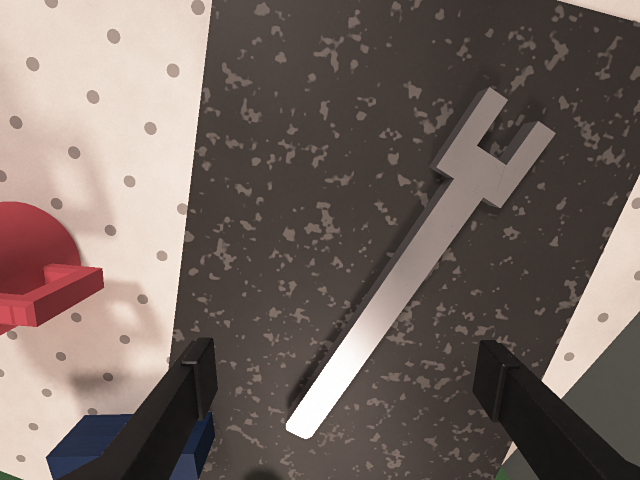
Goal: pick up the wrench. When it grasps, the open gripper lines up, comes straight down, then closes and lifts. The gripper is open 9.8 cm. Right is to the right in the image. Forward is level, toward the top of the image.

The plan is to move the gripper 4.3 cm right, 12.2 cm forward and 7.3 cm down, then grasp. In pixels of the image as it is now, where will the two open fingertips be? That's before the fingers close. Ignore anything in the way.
[328, 65] and [520, 66]

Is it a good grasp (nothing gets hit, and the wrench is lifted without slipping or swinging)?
No.

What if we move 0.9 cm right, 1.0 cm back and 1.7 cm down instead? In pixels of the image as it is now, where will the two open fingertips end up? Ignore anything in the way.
[252, 358] and [475, 359]

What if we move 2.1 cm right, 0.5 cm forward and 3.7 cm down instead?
[283, 306] and [483, 308]

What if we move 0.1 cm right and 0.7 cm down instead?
[223, 353] and [469, 355]

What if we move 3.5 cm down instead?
[239, 318] and [440, 319]

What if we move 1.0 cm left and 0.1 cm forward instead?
[188, 361] and [448, 363]

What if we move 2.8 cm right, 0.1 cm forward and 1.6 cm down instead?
[293, 338] and [522, 339]

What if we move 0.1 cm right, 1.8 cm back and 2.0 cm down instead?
[235, 371] and [450, 373]

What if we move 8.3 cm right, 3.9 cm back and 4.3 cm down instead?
[401, 375] and [581, 376]
